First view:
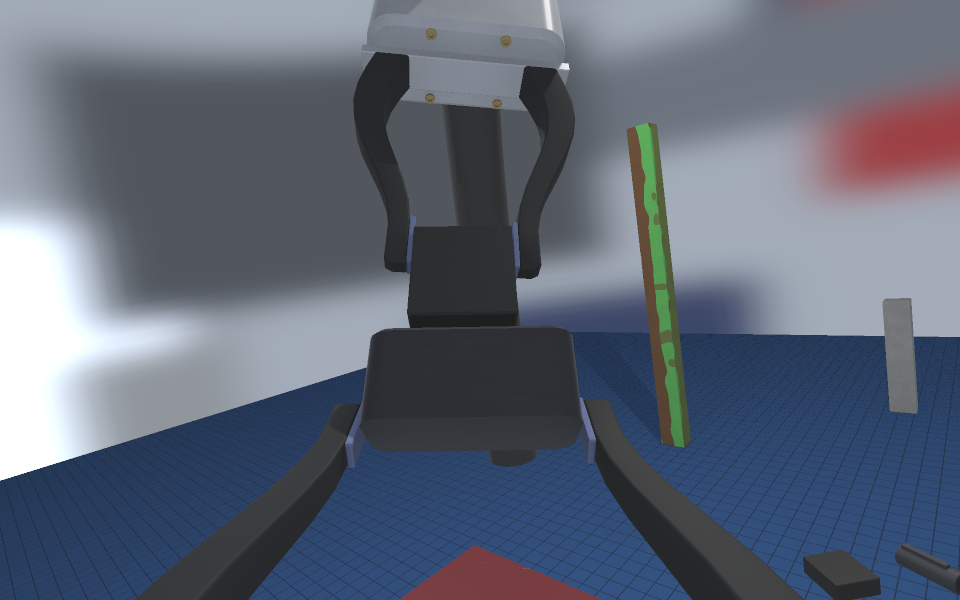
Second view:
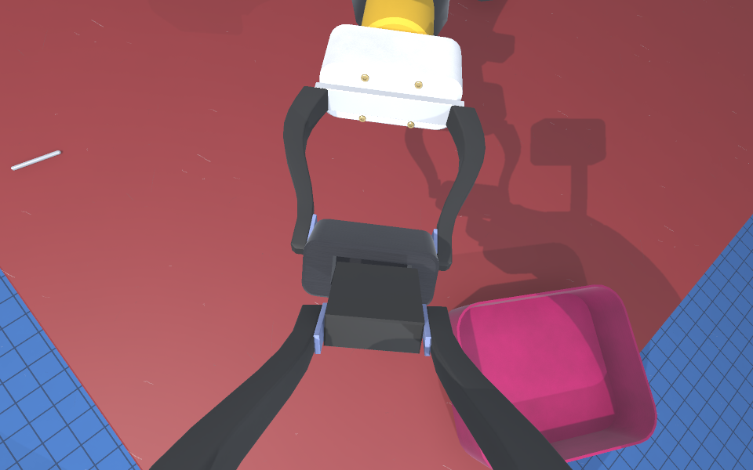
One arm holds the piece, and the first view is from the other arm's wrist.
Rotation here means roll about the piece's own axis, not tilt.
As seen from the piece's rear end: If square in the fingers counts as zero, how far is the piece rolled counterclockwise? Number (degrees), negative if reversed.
-5
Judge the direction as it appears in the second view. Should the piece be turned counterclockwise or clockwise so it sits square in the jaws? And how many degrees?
5° counterclockwise
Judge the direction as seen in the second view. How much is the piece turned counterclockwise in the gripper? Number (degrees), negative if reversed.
-5
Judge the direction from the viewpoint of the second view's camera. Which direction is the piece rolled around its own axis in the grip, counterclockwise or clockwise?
clockwise
